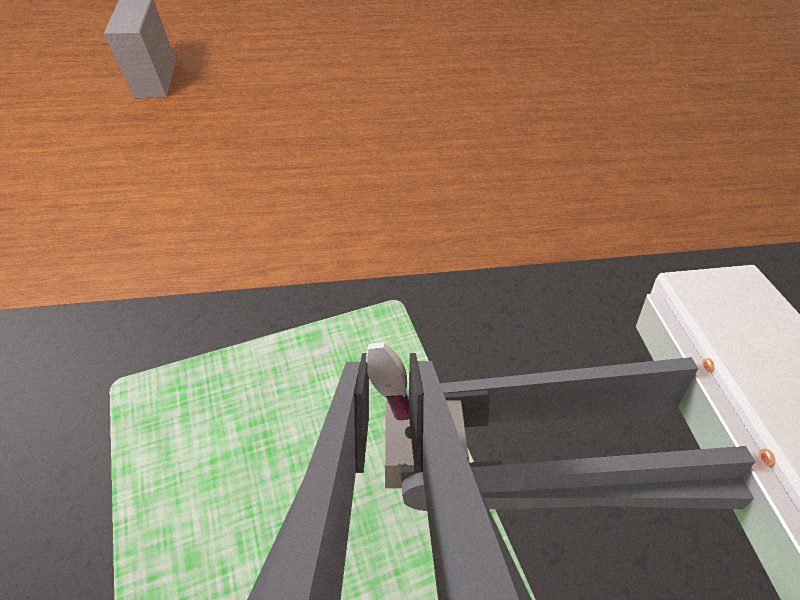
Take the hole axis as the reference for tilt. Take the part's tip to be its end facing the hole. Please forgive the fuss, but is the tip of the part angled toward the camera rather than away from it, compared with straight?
Yes
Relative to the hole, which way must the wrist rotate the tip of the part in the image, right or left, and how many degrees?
Left, 16 degrees
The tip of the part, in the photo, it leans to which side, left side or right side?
right
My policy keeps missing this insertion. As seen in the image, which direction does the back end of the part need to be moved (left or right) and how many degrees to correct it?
Right, 16 degrees
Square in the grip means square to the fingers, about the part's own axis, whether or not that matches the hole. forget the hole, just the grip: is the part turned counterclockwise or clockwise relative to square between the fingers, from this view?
clockwise
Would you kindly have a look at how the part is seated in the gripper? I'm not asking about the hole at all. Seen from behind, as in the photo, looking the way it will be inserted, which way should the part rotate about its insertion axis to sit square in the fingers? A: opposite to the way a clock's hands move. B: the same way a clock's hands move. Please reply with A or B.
A
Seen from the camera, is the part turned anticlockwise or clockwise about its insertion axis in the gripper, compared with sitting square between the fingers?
Clockwise
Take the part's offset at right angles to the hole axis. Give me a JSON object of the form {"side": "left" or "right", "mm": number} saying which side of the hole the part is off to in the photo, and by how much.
{"side": "left", "mm": 3.9}
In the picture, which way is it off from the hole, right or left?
left
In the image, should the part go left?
No
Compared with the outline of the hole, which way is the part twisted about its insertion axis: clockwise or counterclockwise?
It's twisted clockwise.
